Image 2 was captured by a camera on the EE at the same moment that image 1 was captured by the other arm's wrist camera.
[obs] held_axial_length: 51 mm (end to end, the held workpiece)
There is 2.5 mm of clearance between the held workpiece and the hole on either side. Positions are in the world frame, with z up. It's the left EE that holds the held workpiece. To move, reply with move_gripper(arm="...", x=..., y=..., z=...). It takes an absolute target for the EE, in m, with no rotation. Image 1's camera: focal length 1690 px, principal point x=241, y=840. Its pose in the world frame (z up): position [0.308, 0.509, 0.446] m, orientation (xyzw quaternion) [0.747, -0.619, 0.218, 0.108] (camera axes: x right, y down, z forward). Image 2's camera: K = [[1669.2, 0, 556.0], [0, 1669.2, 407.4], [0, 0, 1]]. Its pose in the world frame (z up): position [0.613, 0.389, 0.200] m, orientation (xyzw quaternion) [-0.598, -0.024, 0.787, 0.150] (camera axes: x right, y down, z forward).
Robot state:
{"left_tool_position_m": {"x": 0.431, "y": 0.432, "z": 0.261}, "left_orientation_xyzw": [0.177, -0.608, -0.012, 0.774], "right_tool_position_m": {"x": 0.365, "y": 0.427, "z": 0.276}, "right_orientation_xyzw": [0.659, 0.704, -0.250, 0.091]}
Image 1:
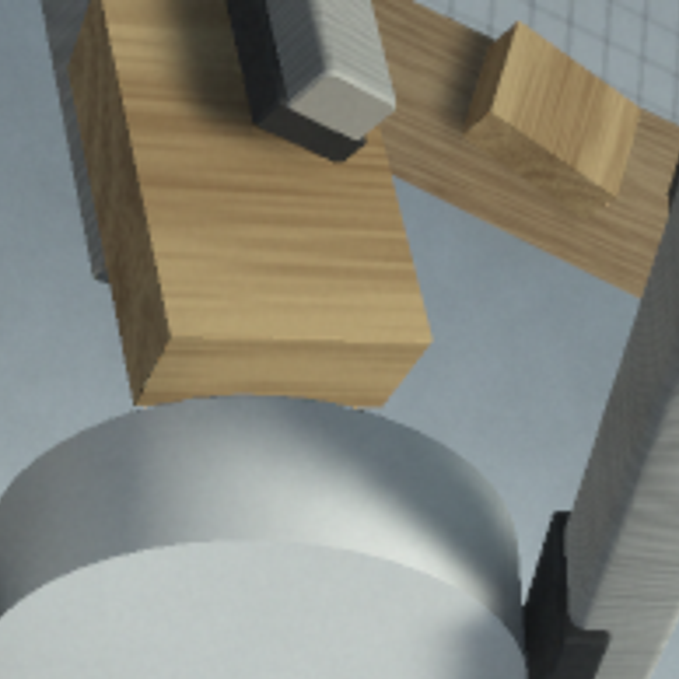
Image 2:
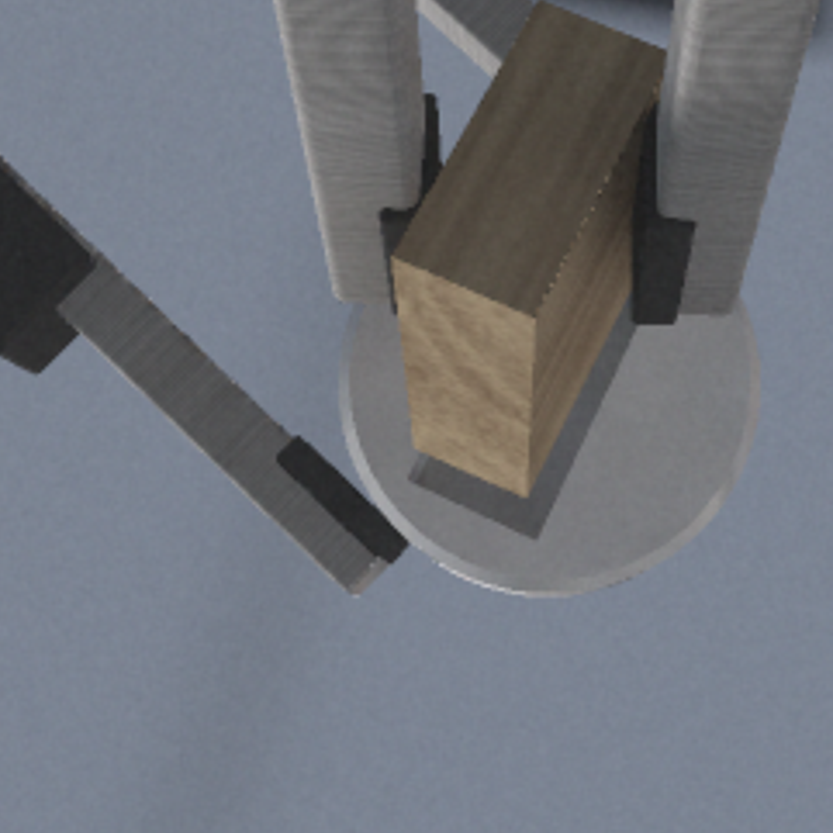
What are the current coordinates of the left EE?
{"x": 0.431, "y": 0.432, "z": 0.261}
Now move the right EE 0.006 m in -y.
move_gripper(arm="right", x=0.365, y=0.421, z=0.276)
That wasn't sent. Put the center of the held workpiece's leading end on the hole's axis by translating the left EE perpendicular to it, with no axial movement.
move_gripper(arm="left", x=0.431, y=0.433, z=0.261)
